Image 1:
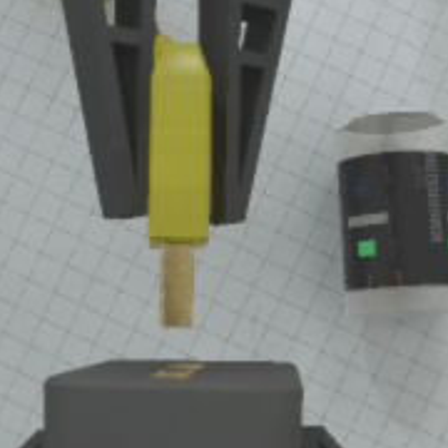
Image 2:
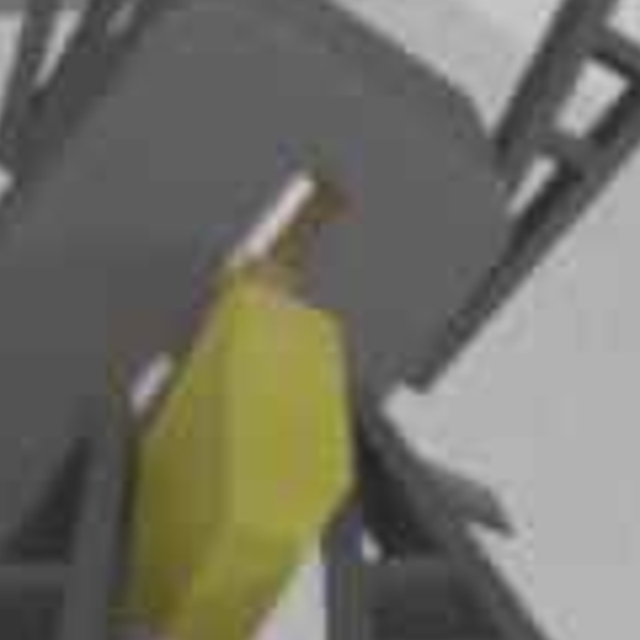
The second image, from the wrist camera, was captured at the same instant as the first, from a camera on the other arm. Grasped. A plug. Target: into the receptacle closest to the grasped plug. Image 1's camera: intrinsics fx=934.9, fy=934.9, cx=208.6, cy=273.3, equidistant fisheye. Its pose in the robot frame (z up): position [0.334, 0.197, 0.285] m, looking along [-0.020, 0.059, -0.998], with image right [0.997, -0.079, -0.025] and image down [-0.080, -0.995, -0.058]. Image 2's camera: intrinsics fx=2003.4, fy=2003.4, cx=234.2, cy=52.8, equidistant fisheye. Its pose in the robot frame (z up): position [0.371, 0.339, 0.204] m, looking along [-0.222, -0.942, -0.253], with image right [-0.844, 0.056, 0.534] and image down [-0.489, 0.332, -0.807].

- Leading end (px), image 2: (239, 322)
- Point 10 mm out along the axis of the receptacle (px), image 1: (172, 303)
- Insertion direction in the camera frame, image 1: [-0.01, 1.00, -0.04]
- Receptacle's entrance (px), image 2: (279, 236)
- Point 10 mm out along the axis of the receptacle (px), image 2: (280, 283)
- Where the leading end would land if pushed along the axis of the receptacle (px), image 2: (240, 290)
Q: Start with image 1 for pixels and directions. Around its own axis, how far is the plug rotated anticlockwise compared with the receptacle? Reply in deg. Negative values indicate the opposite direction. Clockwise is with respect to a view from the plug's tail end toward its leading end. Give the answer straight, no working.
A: 9
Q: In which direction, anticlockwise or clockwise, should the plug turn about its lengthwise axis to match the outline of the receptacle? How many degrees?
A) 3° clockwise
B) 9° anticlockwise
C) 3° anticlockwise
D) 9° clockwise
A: D
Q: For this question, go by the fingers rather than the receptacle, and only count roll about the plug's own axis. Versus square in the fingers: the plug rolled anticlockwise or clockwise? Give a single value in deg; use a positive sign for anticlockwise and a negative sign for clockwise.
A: -28
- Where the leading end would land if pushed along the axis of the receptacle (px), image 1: (175, 371)
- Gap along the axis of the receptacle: 7 mm
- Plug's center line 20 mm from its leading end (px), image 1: (177, 192)
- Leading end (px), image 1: (175, 326)
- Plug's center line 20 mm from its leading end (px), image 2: (236, 437)
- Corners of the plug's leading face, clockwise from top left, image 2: (247, 248), (299, 272), (231, 395), (180, 372)
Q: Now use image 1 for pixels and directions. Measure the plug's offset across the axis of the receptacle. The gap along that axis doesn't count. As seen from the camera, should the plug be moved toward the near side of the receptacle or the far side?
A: near
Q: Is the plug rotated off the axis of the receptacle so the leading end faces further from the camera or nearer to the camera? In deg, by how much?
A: 0°
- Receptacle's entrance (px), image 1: (171, 374)
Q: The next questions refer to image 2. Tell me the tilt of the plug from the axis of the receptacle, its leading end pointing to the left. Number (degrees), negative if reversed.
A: 0
